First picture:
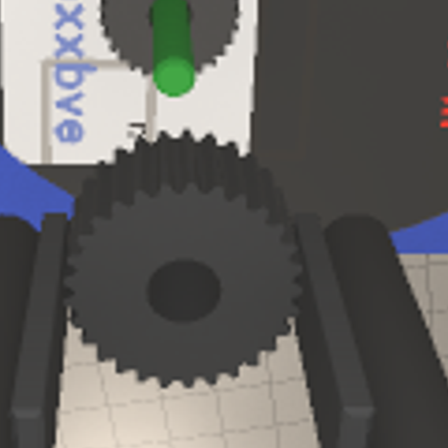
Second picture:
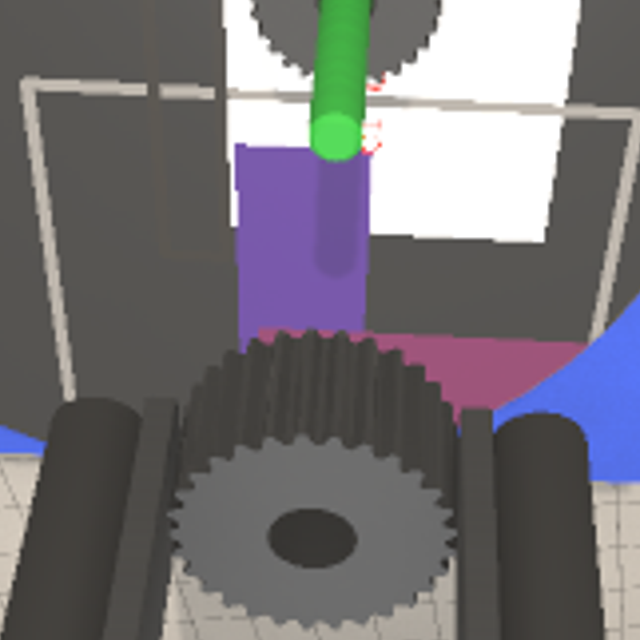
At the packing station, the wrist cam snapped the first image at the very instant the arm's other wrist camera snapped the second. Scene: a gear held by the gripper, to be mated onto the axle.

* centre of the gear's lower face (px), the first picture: (180, 230)
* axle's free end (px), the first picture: (174, 79)
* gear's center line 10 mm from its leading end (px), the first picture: (183, 284)
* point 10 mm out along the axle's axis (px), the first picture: (177, 109)
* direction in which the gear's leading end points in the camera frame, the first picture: [0.00, -0.48, 0.88]
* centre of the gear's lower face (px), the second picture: (320, 432)
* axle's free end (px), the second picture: (335, 141)
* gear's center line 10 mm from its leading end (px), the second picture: (313, 527)
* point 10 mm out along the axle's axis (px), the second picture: (330, 203)
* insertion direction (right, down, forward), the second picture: [0.03, -0.73, 0.69]
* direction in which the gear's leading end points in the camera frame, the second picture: [0.03, -0.73, 0.69]
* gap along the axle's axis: 40.0 mm
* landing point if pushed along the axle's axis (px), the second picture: (340, 141)
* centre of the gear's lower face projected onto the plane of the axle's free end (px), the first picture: (170, 80)
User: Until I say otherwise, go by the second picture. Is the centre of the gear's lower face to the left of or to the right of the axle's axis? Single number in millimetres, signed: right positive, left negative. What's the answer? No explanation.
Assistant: 0.5
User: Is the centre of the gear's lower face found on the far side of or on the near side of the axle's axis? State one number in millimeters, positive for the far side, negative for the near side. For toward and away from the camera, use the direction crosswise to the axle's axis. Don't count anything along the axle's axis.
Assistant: -0.1
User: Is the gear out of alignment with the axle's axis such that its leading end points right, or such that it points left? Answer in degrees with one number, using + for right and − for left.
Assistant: 0.1
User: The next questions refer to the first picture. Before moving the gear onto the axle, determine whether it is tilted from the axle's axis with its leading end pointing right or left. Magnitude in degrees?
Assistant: left, 0.1°
